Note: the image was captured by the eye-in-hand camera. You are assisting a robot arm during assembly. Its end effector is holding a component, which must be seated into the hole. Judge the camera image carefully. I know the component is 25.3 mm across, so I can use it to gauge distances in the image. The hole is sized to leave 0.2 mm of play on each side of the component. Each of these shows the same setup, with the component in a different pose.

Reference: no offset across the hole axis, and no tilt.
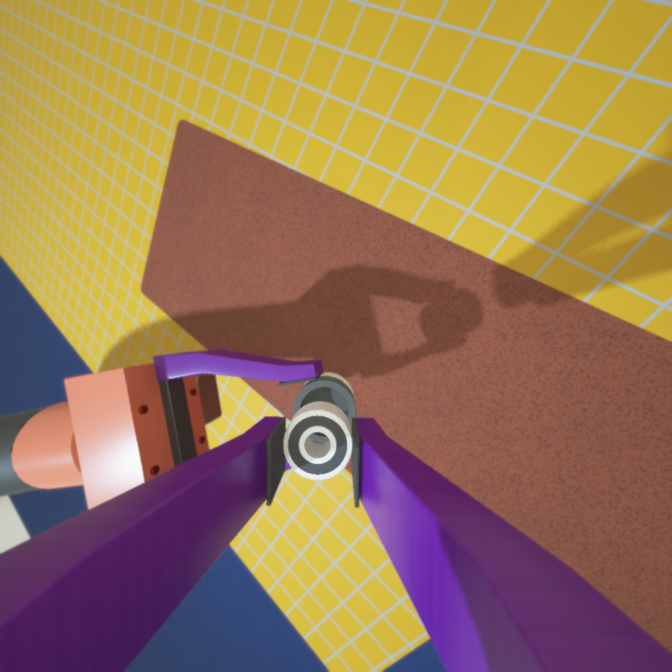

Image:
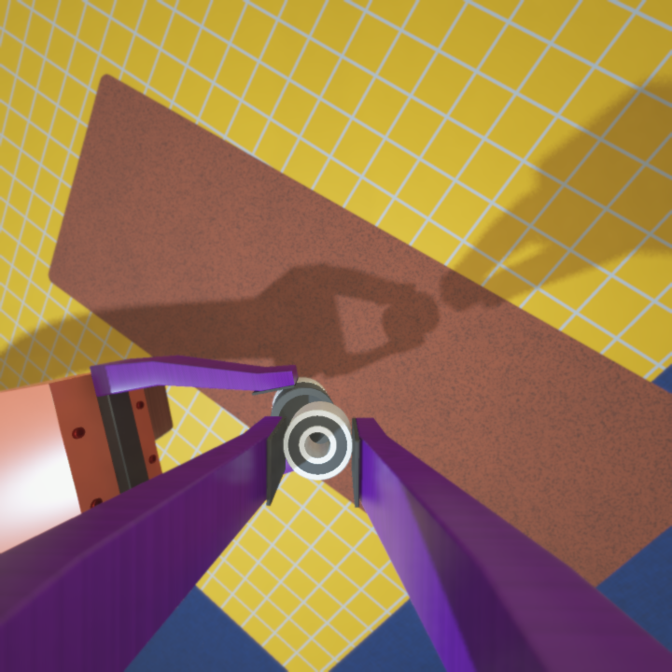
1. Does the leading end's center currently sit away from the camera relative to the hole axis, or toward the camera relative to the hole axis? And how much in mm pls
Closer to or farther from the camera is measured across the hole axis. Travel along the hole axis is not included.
1.9 mm toward
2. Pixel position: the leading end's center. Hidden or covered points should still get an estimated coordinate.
[320, 432]

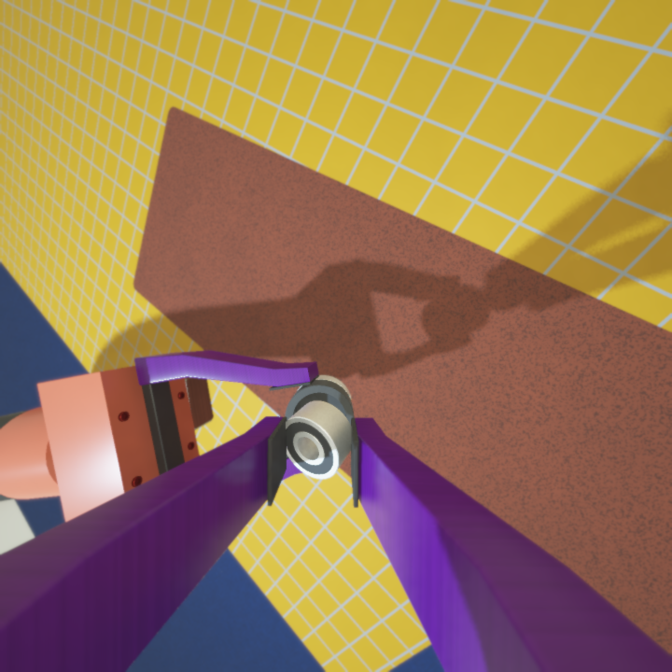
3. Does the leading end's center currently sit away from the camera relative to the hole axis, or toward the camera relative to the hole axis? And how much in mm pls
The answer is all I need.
3.2 mm toward
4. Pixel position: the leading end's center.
[325, 429]

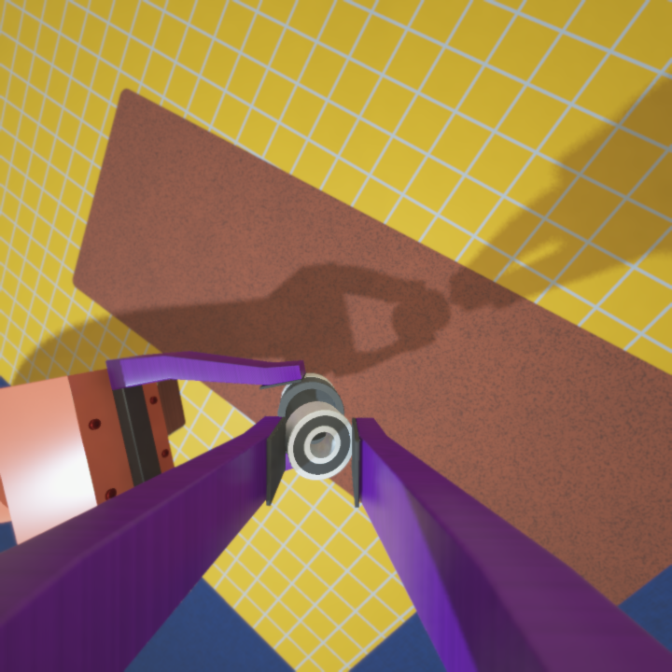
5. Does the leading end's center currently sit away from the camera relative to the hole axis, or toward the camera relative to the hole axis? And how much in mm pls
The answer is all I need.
0.1 mm away
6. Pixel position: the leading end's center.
[315, 432]

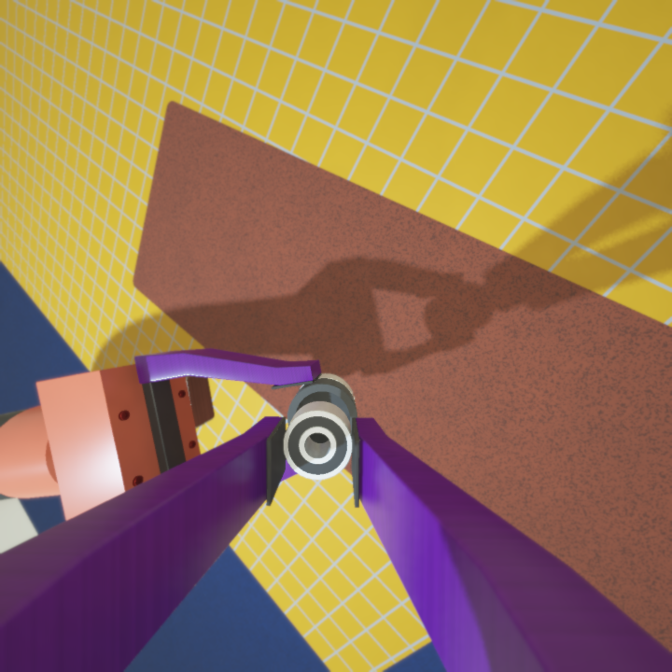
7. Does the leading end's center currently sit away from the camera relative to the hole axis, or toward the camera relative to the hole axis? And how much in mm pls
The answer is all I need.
0.1 mm toward
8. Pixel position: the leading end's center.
[320, 431]

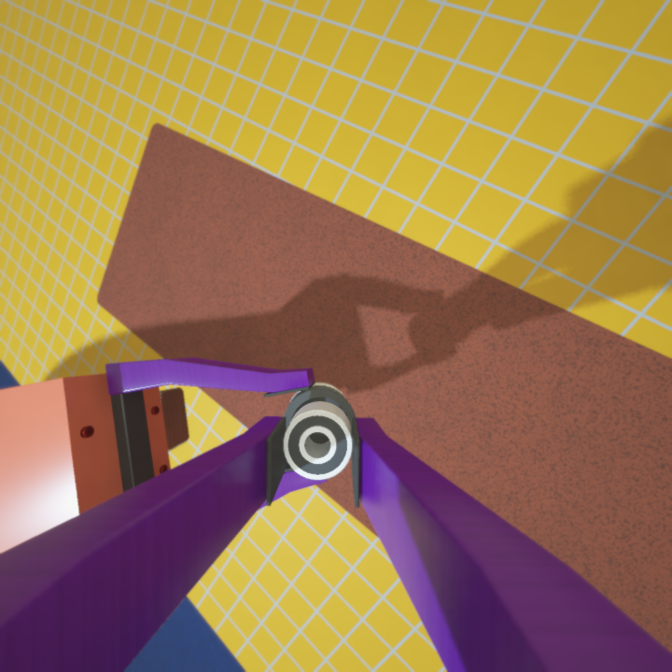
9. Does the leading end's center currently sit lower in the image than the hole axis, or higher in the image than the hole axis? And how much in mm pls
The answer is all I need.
0.0 mm
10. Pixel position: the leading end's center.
[320, 432]

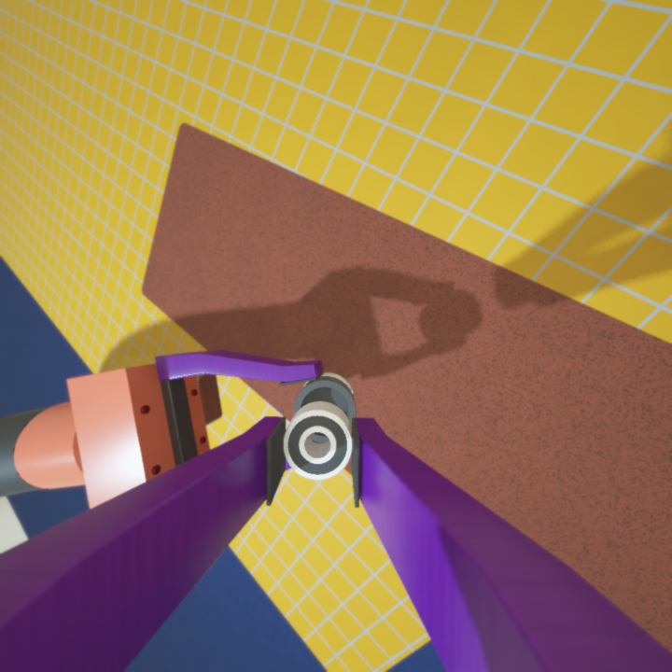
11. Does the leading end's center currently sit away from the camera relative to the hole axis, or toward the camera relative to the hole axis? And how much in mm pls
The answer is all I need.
0.1 mm toward
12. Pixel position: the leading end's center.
[320, 432]

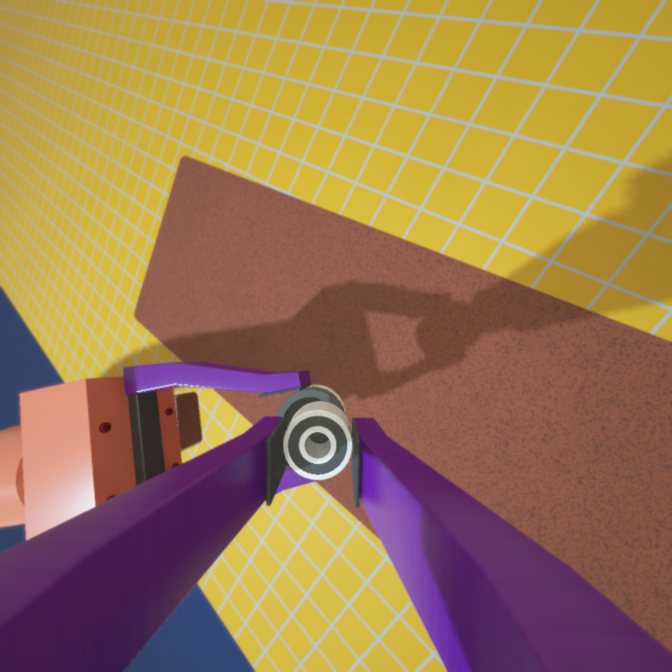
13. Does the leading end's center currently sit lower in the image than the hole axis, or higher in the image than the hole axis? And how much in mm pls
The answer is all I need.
0.0 mm
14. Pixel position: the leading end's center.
[319, 432]
